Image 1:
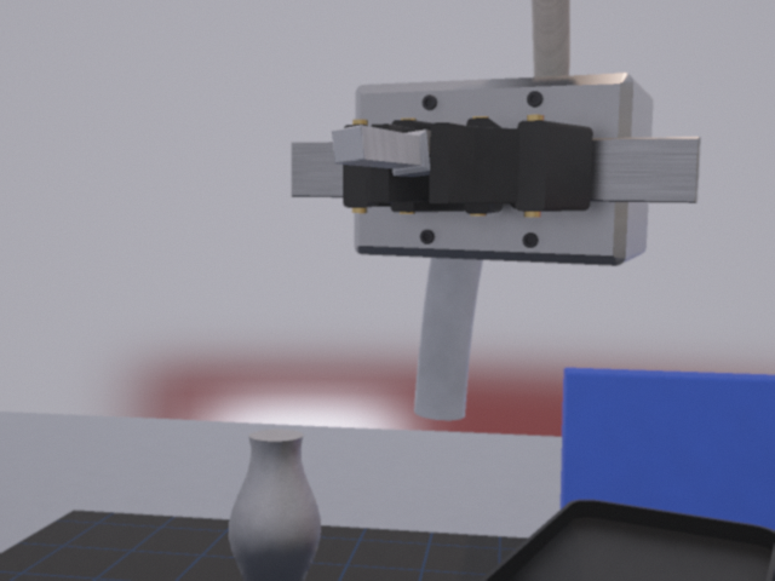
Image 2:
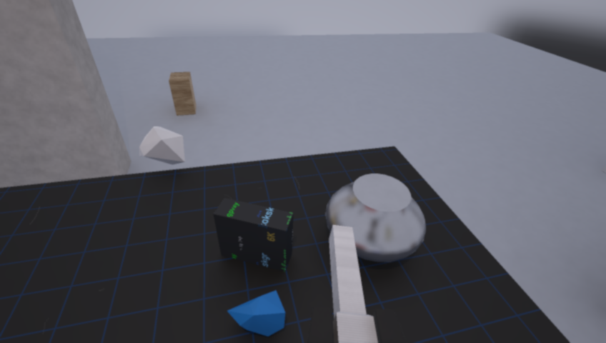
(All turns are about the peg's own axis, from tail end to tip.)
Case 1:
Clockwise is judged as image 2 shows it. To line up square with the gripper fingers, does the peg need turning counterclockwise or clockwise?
counterclockwise
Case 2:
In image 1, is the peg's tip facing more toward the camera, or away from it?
toward
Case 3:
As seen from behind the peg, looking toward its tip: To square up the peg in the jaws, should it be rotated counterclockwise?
yes
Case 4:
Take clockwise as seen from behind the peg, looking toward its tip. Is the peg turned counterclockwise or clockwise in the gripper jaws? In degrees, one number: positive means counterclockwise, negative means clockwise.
-7
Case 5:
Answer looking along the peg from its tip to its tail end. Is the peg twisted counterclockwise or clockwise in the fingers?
counterclockwise
